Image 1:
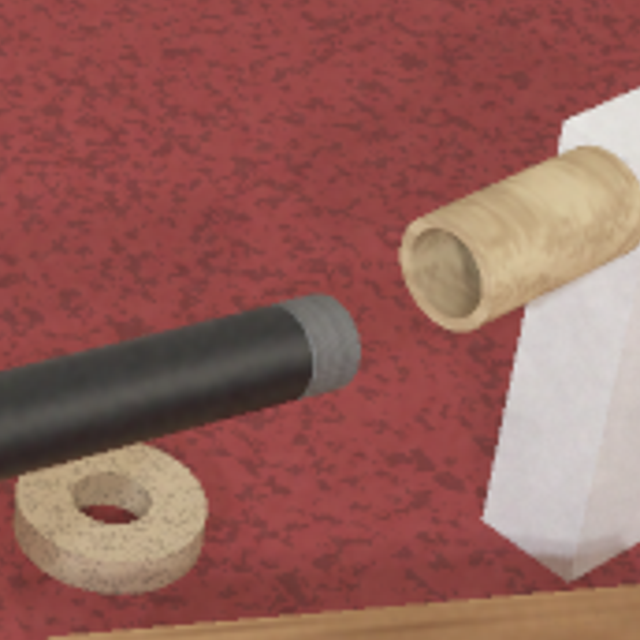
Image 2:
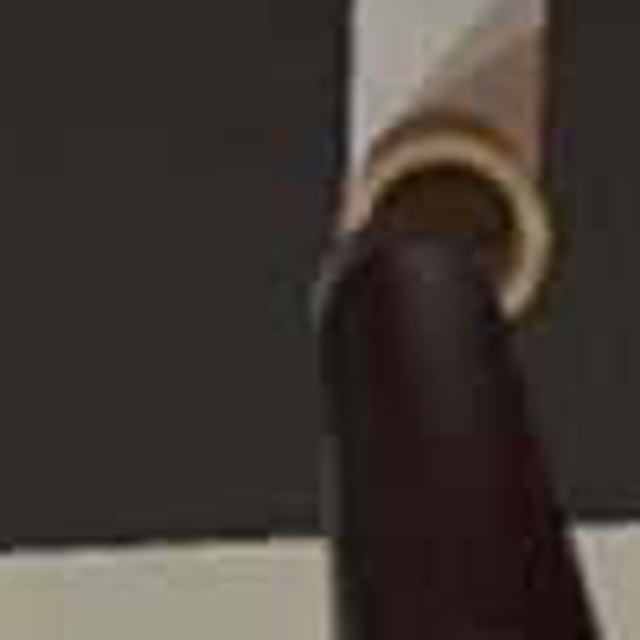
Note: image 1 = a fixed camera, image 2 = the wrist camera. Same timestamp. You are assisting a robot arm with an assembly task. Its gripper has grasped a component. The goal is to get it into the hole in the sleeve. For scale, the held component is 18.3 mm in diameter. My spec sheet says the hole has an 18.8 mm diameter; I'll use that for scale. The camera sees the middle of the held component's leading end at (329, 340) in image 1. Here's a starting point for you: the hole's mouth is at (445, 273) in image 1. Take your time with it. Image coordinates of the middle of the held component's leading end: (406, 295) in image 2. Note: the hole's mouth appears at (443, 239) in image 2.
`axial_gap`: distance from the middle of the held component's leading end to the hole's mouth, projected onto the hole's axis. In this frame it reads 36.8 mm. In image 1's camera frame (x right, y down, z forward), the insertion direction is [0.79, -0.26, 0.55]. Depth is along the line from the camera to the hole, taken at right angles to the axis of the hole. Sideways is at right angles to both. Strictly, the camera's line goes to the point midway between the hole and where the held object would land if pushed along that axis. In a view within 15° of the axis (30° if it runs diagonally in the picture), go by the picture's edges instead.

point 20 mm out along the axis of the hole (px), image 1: (375, 306)
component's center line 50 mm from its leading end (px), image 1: (128, 392)
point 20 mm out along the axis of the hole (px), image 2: (443, 262)
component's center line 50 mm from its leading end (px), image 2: (436, 472)
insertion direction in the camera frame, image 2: [-0.06, -0.29, 0.95]
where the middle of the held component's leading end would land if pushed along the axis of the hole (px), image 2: (410, 248)
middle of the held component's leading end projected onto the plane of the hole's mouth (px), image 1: (461, 278)
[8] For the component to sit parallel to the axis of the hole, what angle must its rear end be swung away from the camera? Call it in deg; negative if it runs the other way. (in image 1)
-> 3.5
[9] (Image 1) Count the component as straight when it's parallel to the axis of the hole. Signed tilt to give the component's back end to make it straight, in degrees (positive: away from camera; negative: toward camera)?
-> +3.5°
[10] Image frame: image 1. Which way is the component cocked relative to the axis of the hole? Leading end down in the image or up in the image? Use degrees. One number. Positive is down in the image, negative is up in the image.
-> 7.9
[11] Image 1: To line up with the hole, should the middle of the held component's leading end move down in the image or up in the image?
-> up
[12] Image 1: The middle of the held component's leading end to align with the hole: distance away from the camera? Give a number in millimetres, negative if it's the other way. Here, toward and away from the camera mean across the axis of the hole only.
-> 3
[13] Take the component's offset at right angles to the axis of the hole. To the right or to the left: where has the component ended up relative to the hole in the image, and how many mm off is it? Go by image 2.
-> To the left, 4 mm
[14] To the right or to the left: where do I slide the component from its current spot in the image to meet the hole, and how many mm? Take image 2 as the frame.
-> To the right, 4 mm
